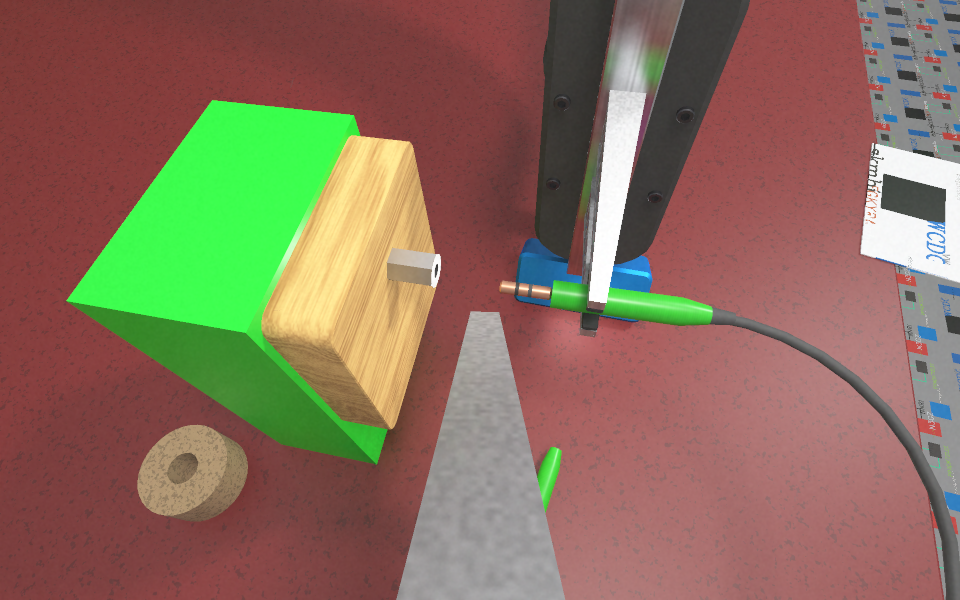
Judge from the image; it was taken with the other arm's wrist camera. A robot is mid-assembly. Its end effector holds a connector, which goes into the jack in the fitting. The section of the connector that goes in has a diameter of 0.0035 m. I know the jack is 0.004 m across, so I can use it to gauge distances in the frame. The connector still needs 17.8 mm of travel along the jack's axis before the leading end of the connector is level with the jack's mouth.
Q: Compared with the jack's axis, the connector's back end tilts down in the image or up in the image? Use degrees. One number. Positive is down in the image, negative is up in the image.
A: -1
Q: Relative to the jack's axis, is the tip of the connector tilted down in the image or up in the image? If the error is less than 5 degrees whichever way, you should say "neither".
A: neither
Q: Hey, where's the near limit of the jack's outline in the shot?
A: [434, 270]
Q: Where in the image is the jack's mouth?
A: [436, 270]
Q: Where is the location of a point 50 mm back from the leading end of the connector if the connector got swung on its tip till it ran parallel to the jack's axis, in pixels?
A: [692, 315]
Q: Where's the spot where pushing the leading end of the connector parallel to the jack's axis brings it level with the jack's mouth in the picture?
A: [436, 277]
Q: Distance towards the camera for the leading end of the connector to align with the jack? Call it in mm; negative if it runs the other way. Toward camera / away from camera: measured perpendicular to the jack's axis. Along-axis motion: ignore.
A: 1.5
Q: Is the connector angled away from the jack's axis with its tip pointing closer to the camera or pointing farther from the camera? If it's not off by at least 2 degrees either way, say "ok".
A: ok
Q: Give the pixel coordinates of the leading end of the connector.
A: [500, 286]
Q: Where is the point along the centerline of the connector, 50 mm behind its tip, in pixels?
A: [691, 313]
